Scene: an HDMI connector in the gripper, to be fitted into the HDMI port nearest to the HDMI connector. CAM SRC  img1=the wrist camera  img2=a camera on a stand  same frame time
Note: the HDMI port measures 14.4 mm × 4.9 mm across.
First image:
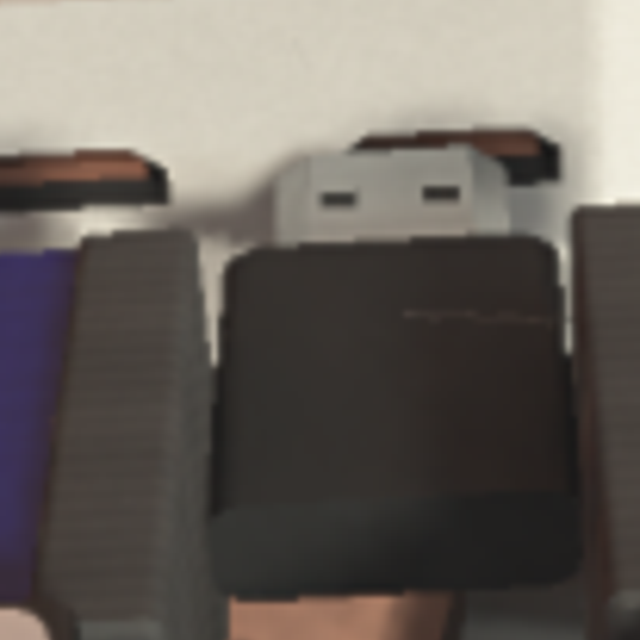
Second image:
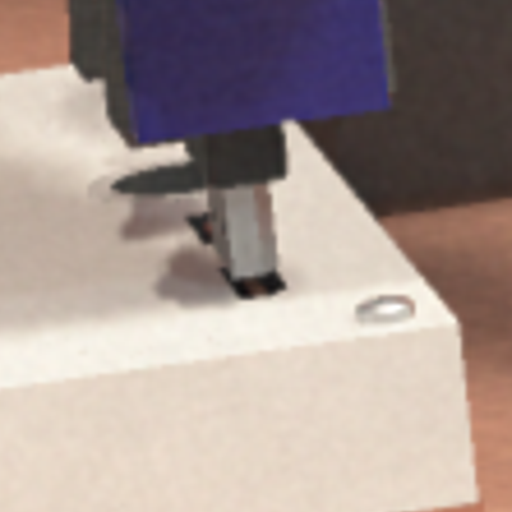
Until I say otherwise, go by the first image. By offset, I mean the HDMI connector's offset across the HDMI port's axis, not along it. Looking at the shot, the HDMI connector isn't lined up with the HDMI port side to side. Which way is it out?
Left
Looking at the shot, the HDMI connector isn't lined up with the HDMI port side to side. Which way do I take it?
Right
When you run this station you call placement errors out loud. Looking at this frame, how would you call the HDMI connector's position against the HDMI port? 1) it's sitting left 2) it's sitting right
1
